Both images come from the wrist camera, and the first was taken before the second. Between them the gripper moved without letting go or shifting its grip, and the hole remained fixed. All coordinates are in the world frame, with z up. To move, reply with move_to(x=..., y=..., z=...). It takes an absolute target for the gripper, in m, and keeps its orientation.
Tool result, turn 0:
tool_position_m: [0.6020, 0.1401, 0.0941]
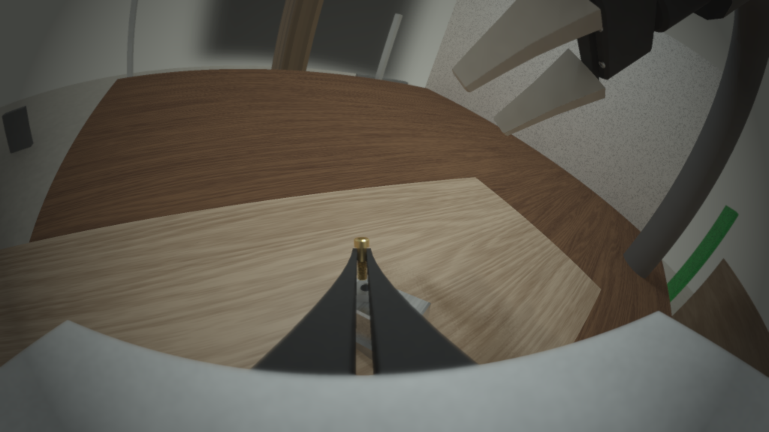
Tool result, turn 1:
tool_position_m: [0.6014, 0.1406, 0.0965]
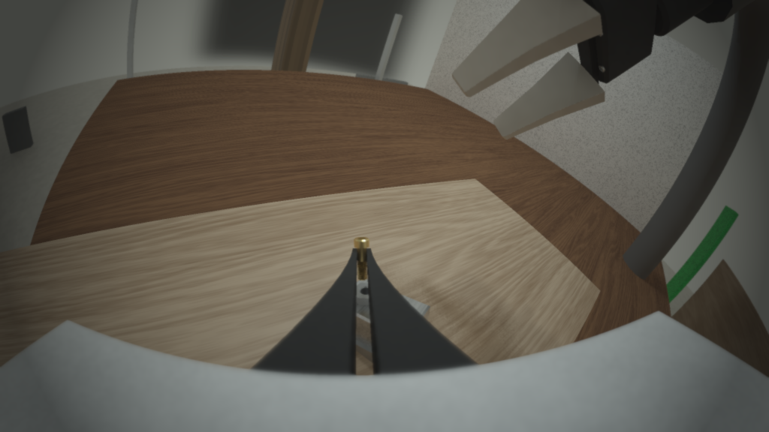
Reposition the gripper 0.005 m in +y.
move_to(x=0.6014, y=0.1456, z=0.0965)
